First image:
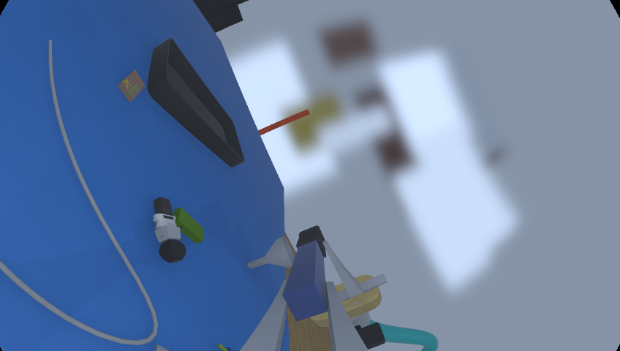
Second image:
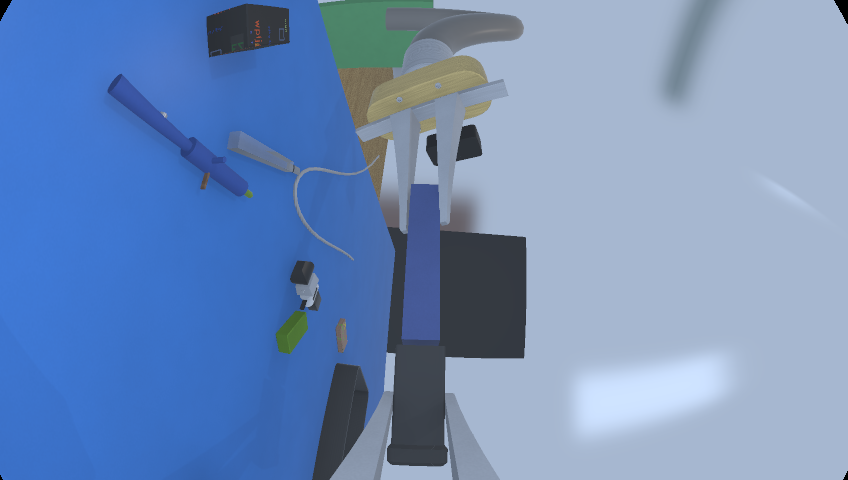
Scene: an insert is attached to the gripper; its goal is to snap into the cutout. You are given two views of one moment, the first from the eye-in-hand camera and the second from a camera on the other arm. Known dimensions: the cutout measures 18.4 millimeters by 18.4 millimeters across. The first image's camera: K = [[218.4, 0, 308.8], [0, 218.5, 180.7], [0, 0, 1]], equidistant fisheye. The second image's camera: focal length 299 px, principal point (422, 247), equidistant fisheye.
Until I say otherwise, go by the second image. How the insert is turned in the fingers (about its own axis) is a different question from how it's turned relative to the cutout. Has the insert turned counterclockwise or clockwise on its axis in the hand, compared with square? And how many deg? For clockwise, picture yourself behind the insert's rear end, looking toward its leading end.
Counterclockwise, 25°
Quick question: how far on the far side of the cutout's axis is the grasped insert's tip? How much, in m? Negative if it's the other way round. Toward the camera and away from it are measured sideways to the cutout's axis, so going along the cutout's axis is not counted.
0.000
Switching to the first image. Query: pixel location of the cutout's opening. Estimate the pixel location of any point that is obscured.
(311, 250)
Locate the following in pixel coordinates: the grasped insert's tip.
(311, 251)
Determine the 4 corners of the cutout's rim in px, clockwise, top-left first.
(298, 245), (316, 238), (324, 255), (306, 262)
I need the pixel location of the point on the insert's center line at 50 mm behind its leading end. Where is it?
(308, 271)
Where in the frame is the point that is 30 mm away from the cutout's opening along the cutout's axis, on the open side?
(310, 261)
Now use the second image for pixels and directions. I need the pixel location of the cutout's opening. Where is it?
(420, 350)
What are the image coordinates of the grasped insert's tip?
(420, 344)
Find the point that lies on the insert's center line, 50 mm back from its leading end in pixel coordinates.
(423, 255)
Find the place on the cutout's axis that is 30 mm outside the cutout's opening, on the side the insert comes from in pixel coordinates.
(422, 293)
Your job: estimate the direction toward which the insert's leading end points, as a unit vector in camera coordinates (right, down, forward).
[-0.03, 0.85, -0.52]
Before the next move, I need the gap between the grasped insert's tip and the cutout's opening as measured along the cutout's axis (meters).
0.003 m
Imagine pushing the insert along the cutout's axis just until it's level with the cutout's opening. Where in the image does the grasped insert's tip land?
(420, 350)
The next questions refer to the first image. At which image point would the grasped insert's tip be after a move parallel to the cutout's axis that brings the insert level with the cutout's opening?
(311, 250)
